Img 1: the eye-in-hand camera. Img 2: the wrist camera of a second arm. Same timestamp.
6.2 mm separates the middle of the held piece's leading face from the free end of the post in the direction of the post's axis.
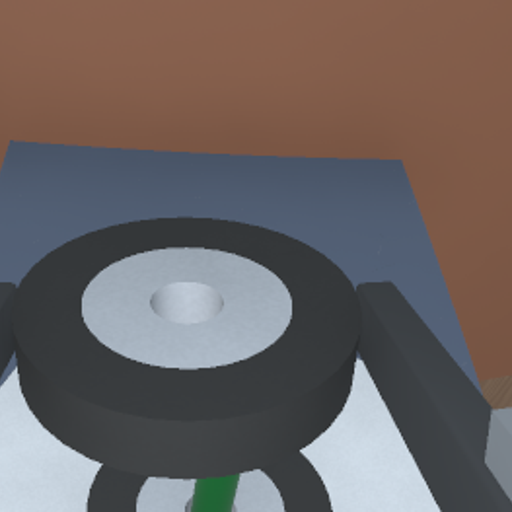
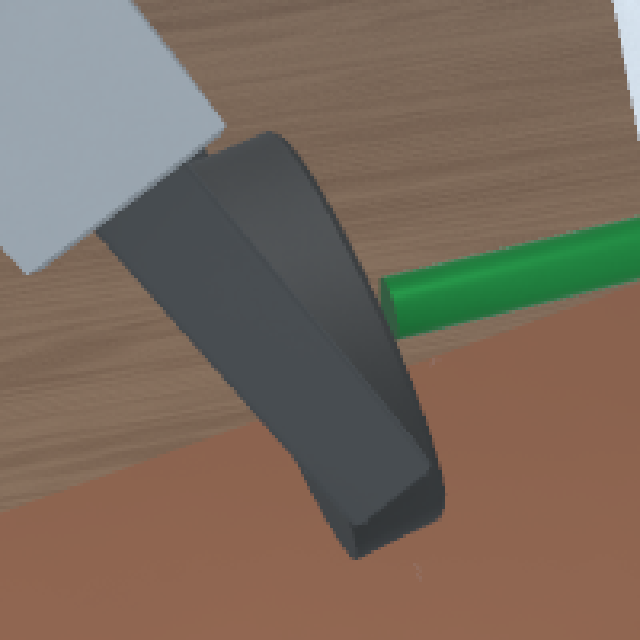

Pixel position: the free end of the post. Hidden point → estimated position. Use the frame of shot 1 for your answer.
[239, 365]

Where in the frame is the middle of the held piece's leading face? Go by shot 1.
[185, 362]

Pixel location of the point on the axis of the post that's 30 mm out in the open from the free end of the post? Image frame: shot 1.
[262, 229]

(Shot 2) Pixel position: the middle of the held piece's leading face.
[356, 322]

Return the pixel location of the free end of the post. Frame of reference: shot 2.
[388, 308]

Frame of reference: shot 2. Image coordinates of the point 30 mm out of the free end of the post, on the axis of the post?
[150, 366]

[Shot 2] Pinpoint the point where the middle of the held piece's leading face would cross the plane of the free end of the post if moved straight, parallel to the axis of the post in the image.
[406, 310]

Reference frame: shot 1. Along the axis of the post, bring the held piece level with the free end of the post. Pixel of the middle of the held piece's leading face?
[183, 386]

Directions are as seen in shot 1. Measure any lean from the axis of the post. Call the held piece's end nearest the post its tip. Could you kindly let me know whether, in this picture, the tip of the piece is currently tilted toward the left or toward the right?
The tip is tilted toward the right.

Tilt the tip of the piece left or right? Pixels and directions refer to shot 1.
Left

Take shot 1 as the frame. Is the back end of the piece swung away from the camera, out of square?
Yes

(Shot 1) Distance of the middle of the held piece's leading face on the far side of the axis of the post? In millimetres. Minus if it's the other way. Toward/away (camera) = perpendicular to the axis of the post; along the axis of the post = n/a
-6.0
